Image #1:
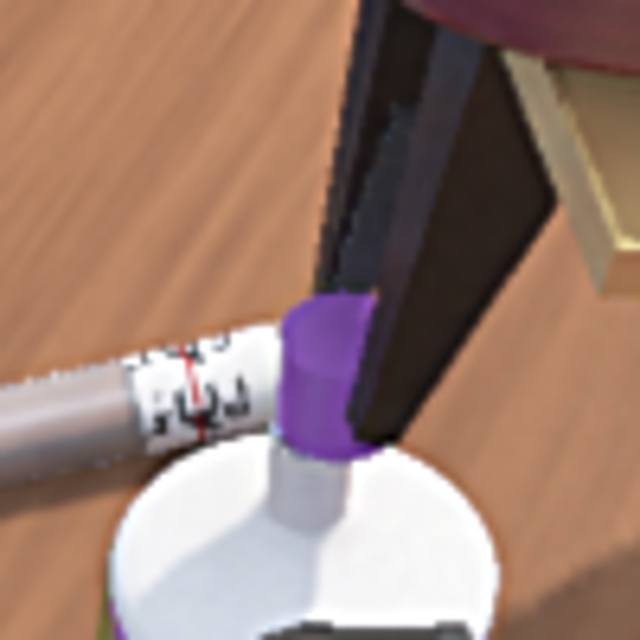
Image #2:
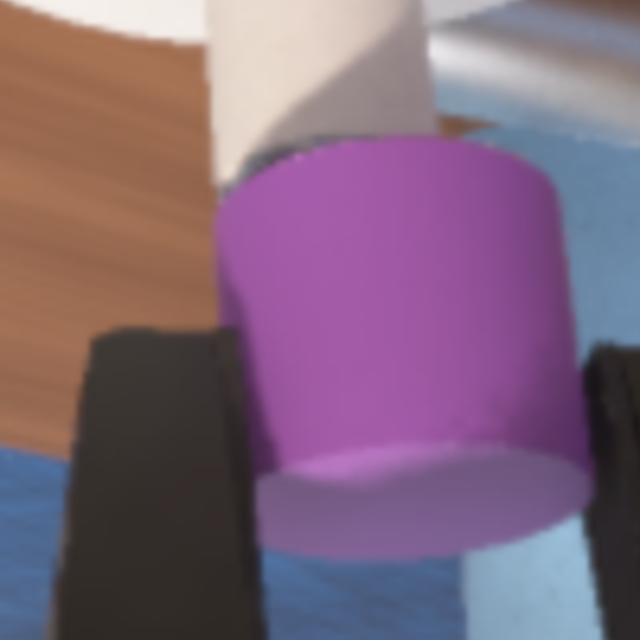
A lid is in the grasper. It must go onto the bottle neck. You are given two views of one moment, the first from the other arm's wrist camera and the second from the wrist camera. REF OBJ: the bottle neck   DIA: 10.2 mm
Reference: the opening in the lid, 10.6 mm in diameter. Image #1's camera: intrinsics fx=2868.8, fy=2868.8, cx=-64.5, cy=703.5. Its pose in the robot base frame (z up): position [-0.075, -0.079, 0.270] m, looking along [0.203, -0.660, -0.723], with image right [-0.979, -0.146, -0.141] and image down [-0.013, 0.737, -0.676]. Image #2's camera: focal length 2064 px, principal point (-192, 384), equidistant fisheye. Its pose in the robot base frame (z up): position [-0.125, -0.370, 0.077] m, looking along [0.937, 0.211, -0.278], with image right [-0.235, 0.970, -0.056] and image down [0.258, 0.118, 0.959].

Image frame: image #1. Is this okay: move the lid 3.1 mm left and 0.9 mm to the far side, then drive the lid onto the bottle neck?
Yes. It's already straight, so go ahead.
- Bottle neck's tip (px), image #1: (311, 429)
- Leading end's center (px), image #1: (339, 421)
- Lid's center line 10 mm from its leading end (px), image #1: (344, 355)
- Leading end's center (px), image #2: (386, 215)
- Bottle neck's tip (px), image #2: (330, 192)
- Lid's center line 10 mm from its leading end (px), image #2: (405, 437)
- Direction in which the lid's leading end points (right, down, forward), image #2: [0.03, -0.93, 0.37]
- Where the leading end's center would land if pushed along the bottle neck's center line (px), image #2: (382, 165)
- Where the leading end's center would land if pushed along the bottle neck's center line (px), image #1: (338, 436)

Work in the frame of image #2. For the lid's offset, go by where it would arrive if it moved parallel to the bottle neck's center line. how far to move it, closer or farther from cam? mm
farther, 2.2 mm

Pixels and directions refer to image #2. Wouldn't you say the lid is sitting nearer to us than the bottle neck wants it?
Yes

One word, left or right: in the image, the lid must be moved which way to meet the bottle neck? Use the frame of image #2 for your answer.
left

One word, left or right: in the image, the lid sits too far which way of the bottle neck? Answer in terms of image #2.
right
